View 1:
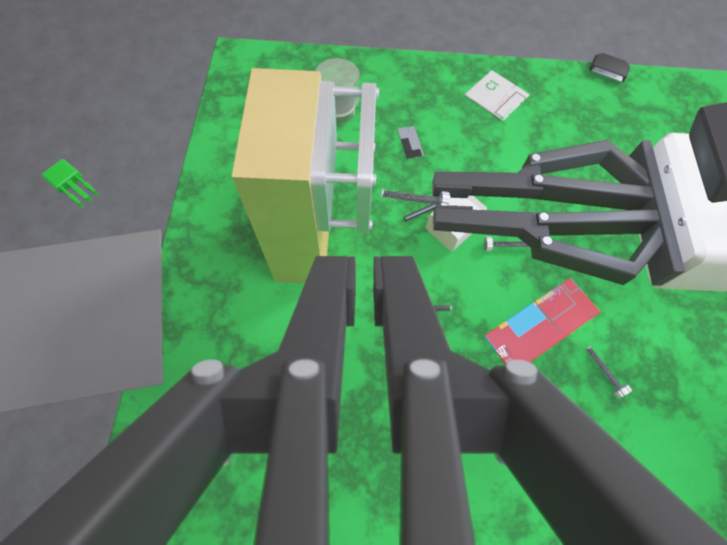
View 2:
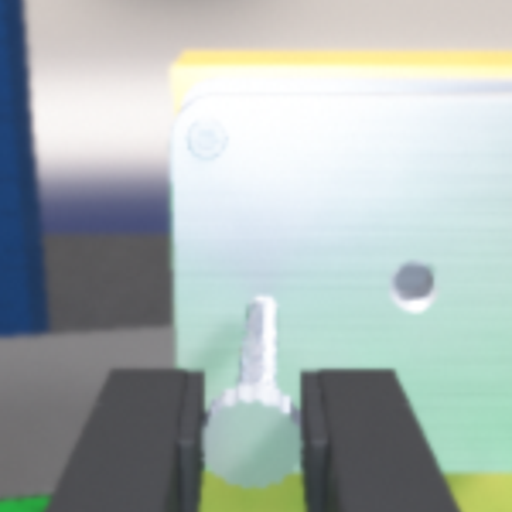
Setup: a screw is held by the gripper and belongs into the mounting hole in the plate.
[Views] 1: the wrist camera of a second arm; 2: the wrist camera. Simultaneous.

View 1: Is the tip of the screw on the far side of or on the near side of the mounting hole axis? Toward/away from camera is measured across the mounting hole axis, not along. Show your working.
View 1: tip at (381, 193), mounting hole at (372, 157)
View 2: tip at (262, 311), mounting hole at (414, 285)
Let g be the gap along the axis, d the offset away from view 1's camera, and s the offset downward in view 1
s ≈ 20.1 mm
In view 1 it looks 6.4 mm out along the axis: 1.0 g - 0.01 d = 6.4
In view 2 it looks -6.8 mm out along the axis: 0.31 g + 0.95 d + 0.11 s = -6.8
Solving: g = 6.3 mm, d = -11.5 mm
So: near side

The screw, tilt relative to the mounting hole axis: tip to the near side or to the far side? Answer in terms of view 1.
near side

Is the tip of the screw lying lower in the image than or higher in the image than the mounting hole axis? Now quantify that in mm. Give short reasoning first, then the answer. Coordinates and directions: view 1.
Tip at (381, 193), mounting hole at (372, 157)
Gap along the axis ≈ 6.3 mm
Pushed straight in, it lands at (371, 192)
Its miss has a component of 35.0 px toward the bottom of the picture
Scale that way ≈ 1.74 px/mm
Offset = 35.0 / 1.74 = 20.1 mm
So: lower, 20.1 mm

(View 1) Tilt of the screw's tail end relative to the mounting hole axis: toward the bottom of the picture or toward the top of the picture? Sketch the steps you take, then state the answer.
Tip at (381, 193)
30 mm back along its center line: (432, 200)
If it were straight, that would be at (433, 195)
The difference has a component of 4.9 px toward the bottom of the picture
At about 1.74 px/mm, that's 4.9 / 1.74 = 2.8 mm
Its tail end leans asin(2.8 / 30) = 5° that way, so its tip points toward the top of the picture
So: down
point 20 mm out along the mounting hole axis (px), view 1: (406, 159)
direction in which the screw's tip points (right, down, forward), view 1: [-0.99, -0.12, -0.09]
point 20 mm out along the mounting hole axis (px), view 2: (435, 325)
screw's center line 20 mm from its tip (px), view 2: (257, 372)
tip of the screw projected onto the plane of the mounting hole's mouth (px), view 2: (262, 299)

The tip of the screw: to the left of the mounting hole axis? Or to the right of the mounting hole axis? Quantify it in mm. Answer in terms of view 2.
left, 22.8 mm
